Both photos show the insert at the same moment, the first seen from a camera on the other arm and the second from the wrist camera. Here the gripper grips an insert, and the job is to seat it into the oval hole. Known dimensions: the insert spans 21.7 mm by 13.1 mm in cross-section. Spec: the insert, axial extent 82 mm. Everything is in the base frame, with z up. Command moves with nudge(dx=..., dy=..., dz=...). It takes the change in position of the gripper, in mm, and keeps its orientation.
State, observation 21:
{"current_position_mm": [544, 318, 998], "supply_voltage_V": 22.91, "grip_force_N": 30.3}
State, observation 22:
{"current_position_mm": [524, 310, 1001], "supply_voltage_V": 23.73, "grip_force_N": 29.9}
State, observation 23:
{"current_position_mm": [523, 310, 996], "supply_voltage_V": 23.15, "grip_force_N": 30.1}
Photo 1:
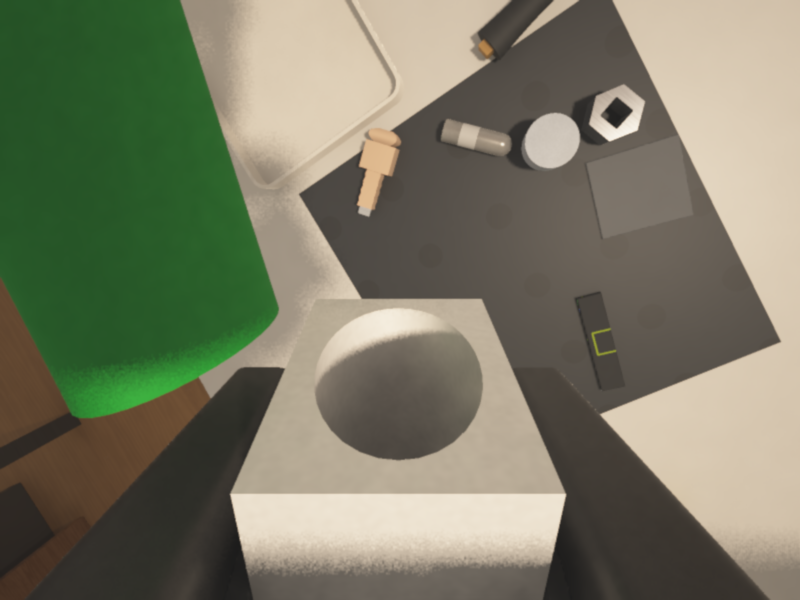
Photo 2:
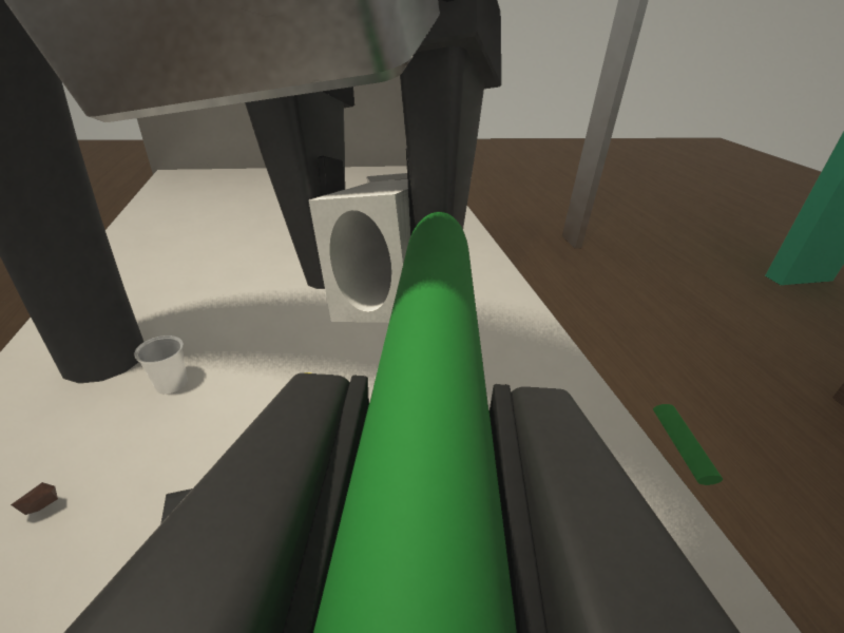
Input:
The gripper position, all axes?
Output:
[523, 310, 996]
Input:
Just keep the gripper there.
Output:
nudge(dx=0, dy=0, dz=0)
